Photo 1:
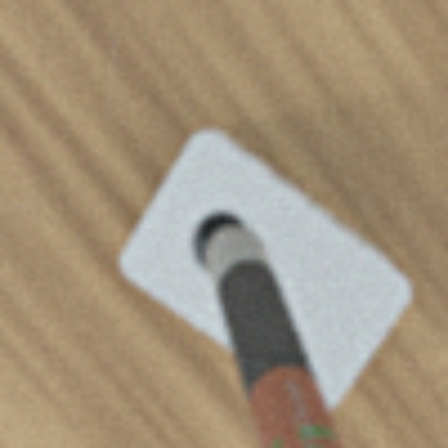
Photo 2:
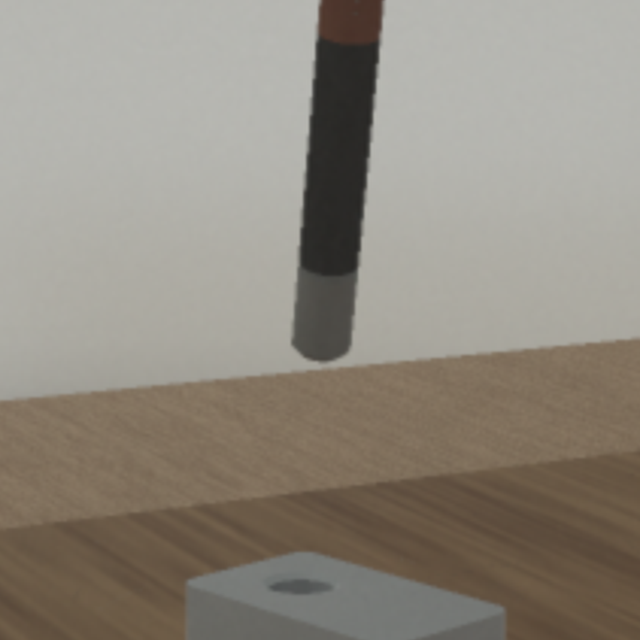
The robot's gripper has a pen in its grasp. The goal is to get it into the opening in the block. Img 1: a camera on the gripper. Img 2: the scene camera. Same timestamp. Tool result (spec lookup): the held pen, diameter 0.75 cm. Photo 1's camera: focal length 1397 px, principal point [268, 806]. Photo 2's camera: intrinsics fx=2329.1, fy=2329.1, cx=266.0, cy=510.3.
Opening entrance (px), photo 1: [222, 244]
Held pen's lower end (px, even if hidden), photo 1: [235, 253]
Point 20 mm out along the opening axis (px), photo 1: [219, 257]
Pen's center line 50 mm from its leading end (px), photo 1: [299, 440]
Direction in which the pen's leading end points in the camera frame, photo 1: [-0.14, -0.65, 0.74]
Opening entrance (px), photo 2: [301, 582]
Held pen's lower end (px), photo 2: [320, 351]
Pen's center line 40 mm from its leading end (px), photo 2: [347, 46]
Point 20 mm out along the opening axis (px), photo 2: [301, 430]
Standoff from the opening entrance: 3.00 cm
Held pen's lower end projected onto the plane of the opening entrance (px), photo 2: [319, 580]
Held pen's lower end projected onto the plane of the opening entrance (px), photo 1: [237, 234]

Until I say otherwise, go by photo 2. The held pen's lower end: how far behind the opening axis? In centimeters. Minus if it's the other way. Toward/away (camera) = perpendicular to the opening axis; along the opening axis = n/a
0.09

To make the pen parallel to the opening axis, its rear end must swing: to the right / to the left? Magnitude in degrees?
Left, 4 degrees

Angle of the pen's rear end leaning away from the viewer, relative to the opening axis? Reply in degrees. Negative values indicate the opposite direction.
-16

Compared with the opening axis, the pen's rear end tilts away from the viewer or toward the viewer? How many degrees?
Toward, 16 degrees

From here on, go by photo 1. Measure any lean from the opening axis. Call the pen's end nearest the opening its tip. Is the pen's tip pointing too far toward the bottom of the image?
No

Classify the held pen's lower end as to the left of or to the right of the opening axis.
Right
